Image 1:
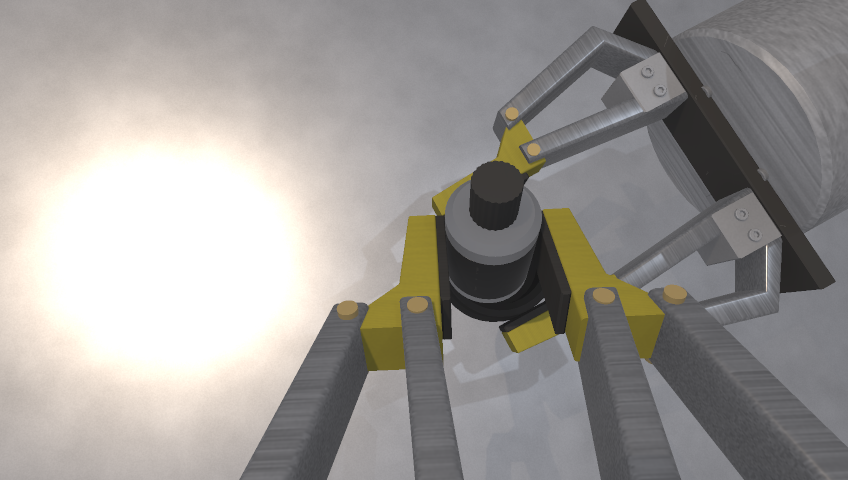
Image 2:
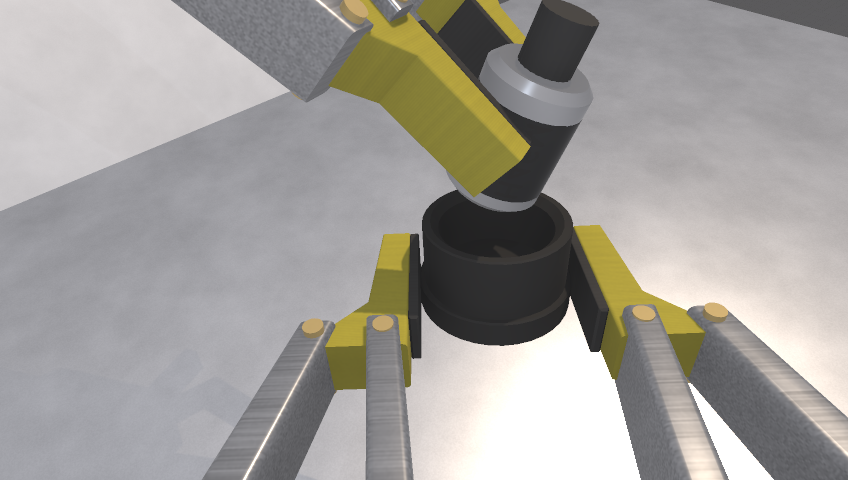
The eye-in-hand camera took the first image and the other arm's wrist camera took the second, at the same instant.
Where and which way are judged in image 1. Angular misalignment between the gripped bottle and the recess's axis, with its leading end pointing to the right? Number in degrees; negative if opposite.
1.2
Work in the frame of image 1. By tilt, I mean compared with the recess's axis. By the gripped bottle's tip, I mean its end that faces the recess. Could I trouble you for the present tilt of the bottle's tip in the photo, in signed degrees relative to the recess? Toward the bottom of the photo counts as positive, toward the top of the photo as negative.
+21.0°
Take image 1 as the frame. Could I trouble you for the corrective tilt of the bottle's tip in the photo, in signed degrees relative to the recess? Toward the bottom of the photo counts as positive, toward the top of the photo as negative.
-21.0°
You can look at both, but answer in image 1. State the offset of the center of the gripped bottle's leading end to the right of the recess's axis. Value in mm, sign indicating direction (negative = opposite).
-5
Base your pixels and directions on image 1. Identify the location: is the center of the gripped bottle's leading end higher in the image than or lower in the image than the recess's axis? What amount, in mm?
4 mm lower
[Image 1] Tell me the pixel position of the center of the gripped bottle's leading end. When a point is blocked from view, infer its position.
(486, 268)
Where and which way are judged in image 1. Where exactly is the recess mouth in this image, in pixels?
(499, 257)
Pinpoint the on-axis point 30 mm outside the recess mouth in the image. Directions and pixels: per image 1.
(513, 243)
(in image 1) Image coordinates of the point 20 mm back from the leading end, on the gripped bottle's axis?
(490, 235)
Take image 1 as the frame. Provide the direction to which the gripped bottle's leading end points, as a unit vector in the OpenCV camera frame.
[0.05, 0.50, 0.86]
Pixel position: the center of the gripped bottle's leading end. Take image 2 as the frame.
(489, 184)
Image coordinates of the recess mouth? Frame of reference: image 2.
(496, 218)
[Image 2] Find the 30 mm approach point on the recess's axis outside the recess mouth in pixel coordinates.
(500, 102)
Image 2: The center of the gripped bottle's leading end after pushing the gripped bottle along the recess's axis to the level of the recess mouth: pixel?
(488, 205)
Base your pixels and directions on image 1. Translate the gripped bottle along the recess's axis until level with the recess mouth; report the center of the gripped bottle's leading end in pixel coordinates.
(484, 270)
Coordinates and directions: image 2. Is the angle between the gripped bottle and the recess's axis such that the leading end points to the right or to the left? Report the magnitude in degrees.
20.1° left
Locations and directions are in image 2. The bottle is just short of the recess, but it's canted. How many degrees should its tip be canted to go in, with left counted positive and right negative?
-20.1°
